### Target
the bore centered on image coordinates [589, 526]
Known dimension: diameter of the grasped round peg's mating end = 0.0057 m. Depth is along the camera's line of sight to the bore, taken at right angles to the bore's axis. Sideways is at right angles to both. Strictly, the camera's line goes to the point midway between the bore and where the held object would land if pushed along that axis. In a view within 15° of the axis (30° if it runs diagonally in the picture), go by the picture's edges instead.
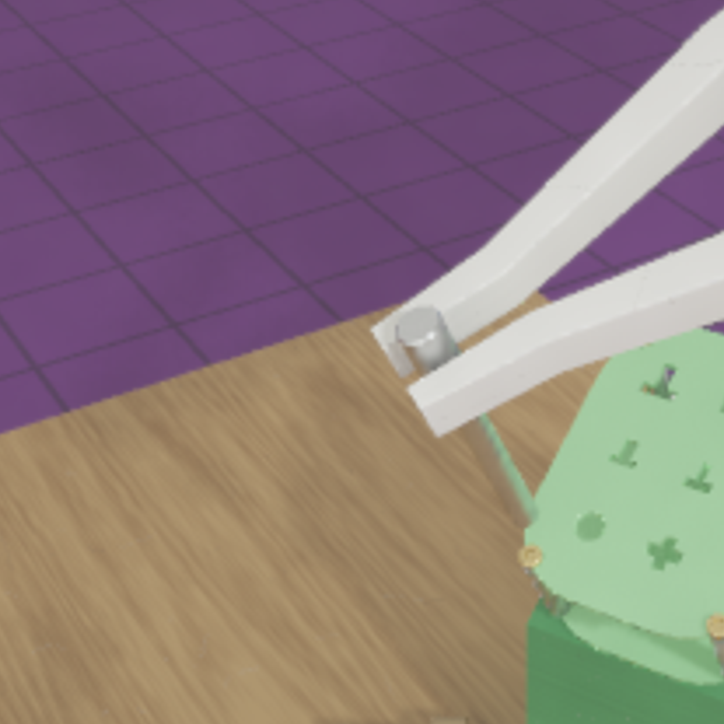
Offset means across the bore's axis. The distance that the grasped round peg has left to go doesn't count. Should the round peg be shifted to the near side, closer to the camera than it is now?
No
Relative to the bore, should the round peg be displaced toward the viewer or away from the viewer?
Away from the viewer
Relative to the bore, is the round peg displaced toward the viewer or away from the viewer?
Toward the viewer
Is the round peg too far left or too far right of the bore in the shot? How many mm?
Left, 10.2 mm
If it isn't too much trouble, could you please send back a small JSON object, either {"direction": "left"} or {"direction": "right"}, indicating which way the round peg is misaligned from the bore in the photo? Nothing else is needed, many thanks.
{"direction": "left"}
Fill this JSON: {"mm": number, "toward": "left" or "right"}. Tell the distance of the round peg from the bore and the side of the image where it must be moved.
{"mm": 10.2, "toward": "right"}
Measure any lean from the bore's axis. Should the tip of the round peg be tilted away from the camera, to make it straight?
Yes
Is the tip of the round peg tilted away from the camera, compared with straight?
No
